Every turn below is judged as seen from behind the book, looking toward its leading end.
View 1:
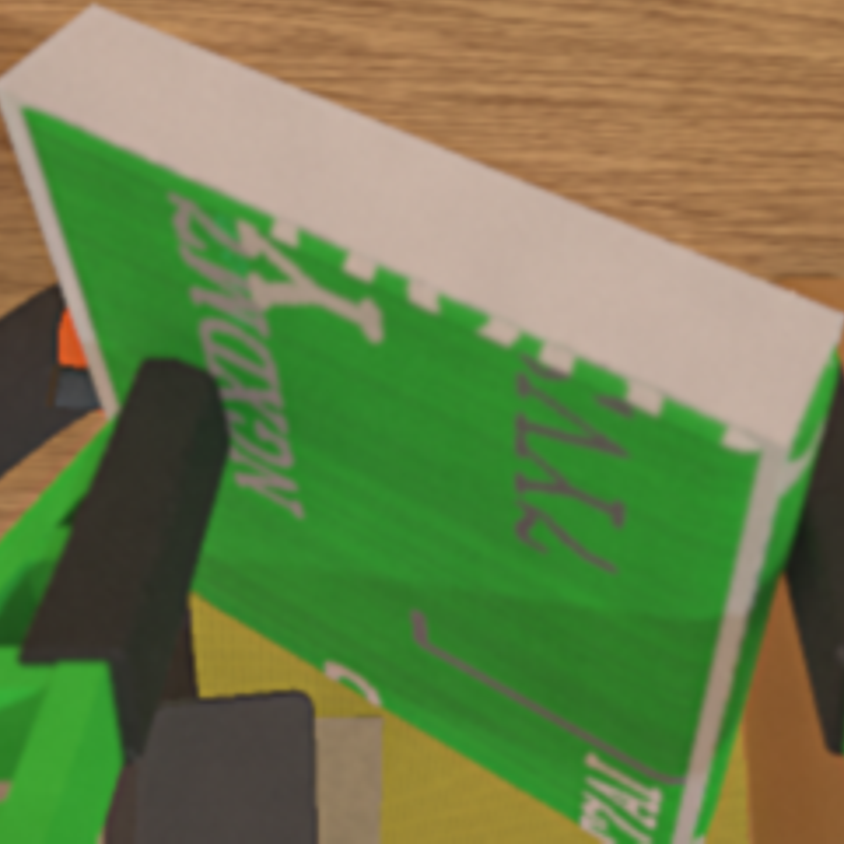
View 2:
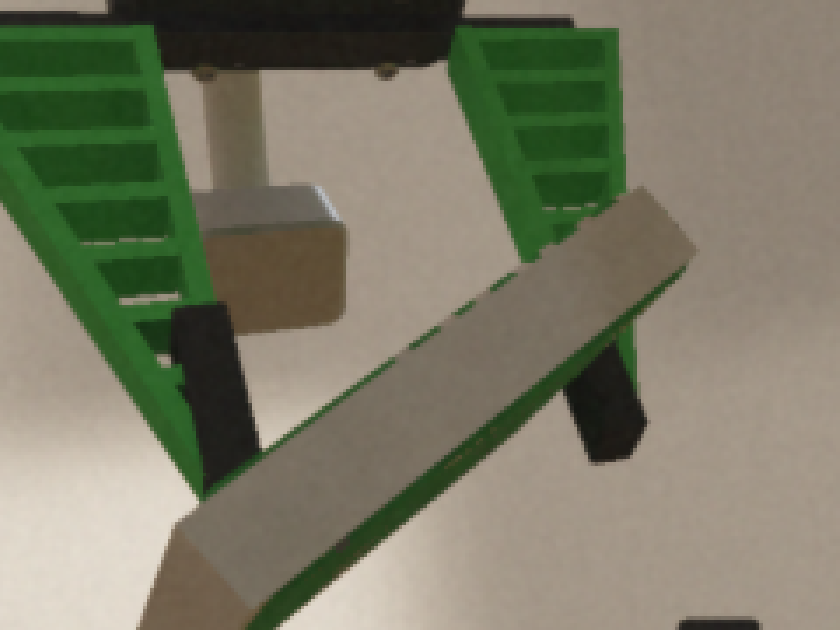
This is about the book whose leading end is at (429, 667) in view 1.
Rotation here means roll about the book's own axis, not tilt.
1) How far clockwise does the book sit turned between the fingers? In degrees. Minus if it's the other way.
29.1
